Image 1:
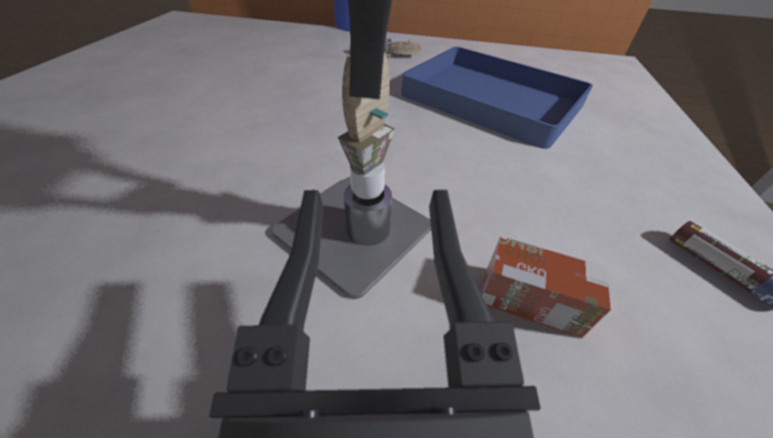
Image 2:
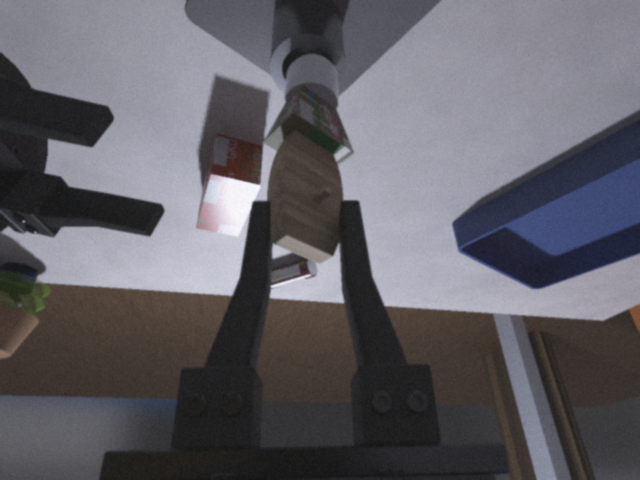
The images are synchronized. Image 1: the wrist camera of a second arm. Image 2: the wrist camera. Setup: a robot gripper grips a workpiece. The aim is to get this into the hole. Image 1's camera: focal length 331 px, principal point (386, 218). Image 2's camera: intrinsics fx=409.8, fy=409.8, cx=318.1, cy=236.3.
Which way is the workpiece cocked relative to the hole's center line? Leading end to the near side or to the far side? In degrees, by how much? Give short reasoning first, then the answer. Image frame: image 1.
If it were straight, the workpiece would be seen about 50° from end-on
It's seen about 47° from end-on
Its rear end leans 50 - 47 = 3° to the near side, so its leading end points to the far side
Answer: Far side, 3 degrees

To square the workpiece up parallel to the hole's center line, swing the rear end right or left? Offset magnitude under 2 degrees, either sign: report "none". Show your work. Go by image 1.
Leading end at (367, 189)
50 mm back along its center line: (366, 118)
If it were straight, that would be at (366, 115)
The difference has a component of 0.0 px left
At about 1.92 px/mm, that's 0.0 / 1.92 = 0.0 mm
Its rear end leans asin(0.0 / 50) = 0° that way
Answer: none

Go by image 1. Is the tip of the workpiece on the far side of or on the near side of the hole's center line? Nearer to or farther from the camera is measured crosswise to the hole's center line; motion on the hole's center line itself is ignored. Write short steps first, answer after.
Image 1: leading end at (367, 189), hole at (367, 194)
Image 2: leading end at (312, 73), hole at (308, 70)
Let g be the gap along the axis, d the offset away from image 1's camera, and s the offset to the right in image 1
s ≈ -0.2 mm
In image 1 it looks 3.4 mm out along the axis: 0.75 g + 0.66 d = 3.4
In image 2 it looks 1.8 mm across the axis (right is positive): 1.0 d + 0.05 s = 1.8
Solving: g = 2.9 mm, d = 1.8 mm
Answer: Far side

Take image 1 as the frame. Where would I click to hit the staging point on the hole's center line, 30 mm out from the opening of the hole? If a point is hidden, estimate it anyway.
(367, 154)

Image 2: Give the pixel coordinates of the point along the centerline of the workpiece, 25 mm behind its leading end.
(310, 116)

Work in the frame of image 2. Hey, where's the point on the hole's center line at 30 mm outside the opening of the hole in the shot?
(308, 120)

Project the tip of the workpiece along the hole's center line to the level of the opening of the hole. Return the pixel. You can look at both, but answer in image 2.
(312, 69)

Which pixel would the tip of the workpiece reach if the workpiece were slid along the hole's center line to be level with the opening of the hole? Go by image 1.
(367, 192)

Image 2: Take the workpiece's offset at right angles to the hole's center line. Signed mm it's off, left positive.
-1.8 mm

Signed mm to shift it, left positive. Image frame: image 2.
1.8 mm
